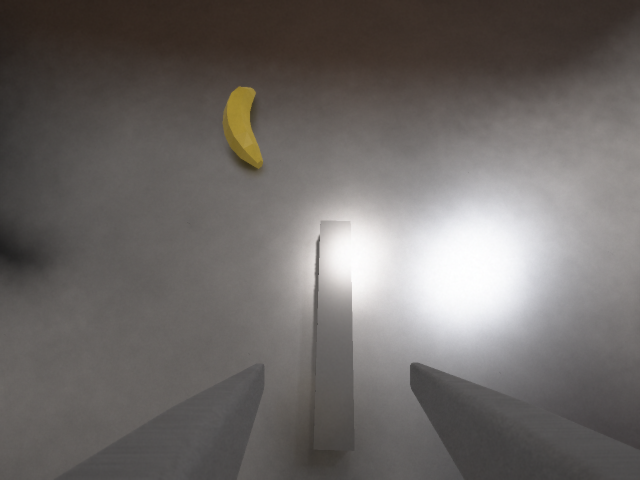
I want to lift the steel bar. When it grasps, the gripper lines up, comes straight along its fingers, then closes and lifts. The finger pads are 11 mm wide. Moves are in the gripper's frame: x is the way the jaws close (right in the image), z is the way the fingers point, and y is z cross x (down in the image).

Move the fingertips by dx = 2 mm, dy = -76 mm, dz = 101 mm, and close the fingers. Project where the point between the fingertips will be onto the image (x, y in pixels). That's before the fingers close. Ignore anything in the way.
[330, 220]

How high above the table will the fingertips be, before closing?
42 mm

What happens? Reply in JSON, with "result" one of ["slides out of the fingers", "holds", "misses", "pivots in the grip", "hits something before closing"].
{"result": "misses"}

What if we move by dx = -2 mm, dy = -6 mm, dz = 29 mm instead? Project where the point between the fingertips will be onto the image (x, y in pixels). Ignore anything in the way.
[329, 344]

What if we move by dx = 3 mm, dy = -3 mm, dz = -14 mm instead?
[347, 380]

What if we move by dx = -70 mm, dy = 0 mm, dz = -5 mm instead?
[162, 381]

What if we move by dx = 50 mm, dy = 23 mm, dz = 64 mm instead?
[412, 377]

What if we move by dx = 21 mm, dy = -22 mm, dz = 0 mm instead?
[387, 322]

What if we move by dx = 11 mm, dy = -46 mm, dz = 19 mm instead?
[356, 263]
